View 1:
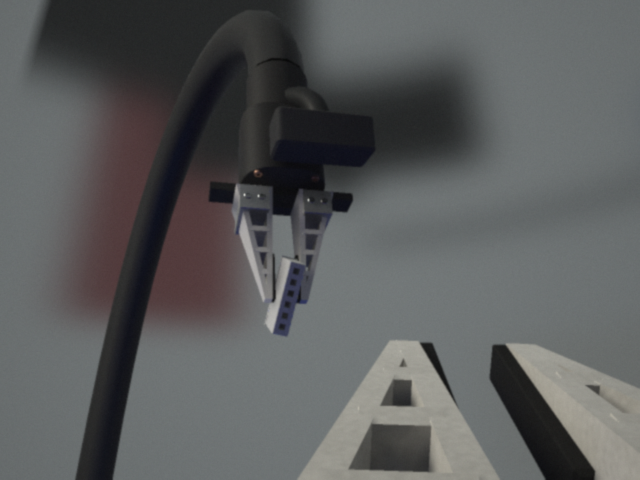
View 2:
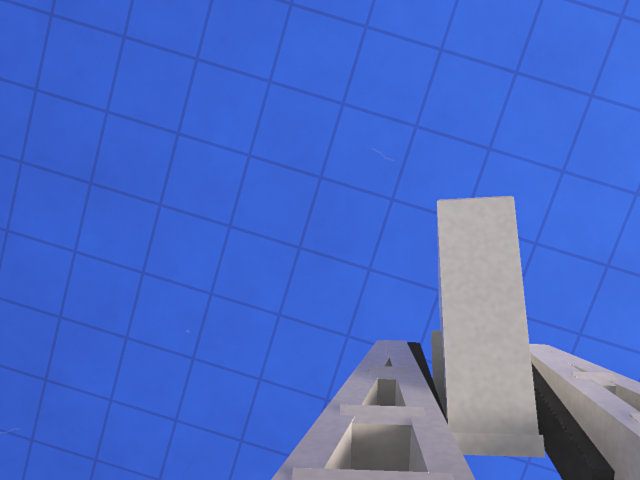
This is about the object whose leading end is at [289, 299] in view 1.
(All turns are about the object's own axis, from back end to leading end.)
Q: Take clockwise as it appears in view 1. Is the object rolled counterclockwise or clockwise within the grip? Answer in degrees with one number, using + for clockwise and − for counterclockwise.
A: 10
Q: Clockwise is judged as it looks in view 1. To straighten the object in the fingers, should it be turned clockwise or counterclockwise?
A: Counterclockwise
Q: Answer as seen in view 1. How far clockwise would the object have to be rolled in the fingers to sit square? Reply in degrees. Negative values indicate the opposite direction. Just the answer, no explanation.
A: -10
